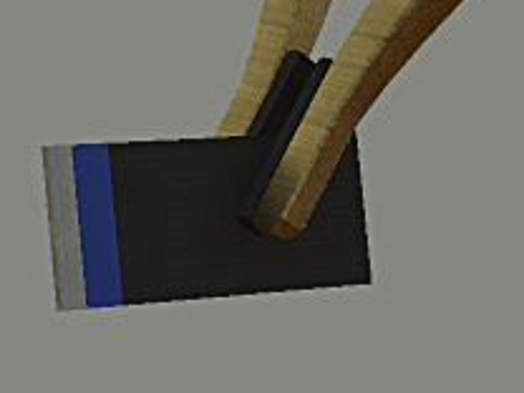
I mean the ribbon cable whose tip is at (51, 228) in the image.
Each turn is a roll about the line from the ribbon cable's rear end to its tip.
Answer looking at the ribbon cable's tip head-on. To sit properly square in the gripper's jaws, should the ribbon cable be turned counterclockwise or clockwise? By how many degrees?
clockwise, 16°
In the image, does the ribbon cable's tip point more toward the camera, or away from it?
toward
